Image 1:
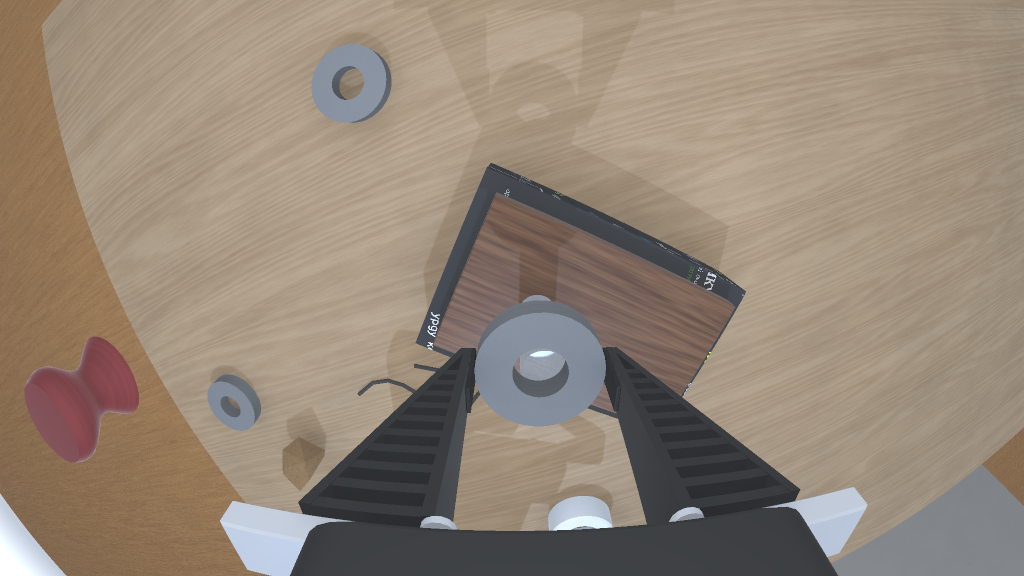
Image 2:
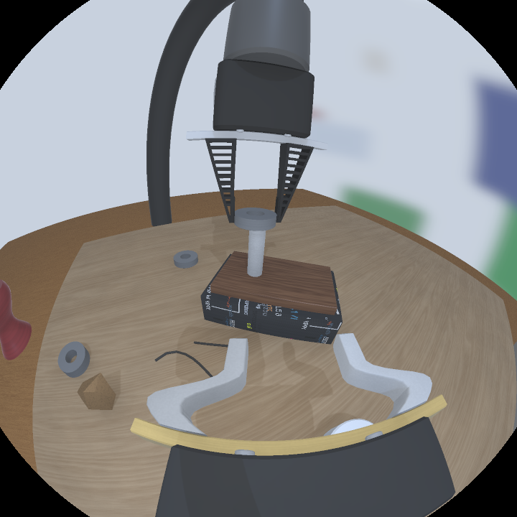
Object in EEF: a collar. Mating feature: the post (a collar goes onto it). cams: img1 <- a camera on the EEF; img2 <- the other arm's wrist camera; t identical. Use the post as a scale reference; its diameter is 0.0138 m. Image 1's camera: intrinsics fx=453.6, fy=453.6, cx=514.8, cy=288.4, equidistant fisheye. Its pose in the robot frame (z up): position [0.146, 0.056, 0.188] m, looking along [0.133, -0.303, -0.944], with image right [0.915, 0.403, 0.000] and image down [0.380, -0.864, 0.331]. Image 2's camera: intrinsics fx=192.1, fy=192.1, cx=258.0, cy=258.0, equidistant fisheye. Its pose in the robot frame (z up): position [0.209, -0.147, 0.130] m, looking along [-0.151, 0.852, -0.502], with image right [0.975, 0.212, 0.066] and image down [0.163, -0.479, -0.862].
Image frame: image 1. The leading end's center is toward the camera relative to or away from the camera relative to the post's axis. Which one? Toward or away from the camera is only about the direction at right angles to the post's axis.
toward

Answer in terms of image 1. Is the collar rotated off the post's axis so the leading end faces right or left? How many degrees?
0°

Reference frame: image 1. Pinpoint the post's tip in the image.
(544, 371)

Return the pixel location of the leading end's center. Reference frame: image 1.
(539, 357)

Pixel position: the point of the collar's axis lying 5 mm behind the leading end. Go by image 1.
(539, 366)

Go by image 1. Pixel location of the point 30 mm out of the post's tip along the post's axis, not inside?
(551, 435)

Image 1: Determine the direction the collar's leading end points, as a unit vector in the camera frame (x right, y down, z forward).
[0.00, -0.33, 0.94]

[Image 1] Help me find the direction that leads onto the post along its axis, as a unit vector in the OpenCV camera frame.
[0.00, -0.33, 0.94]

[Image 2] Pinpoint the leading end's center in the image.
(254, 223)

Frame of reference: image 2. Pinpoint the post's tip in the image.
(257, 226)

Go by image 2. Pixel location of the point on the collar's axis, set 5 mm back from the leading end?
(255, 217)

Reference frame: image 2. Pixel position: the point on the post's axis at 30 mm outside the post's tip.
(260, 190)

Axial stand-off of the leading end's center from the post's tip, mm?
0.8 mm

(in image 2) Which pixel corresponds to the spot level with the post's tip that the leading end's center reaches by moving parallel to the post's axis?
(254, 224)

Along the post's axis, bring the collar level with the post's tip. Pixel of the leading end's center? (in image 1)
(538, 356)
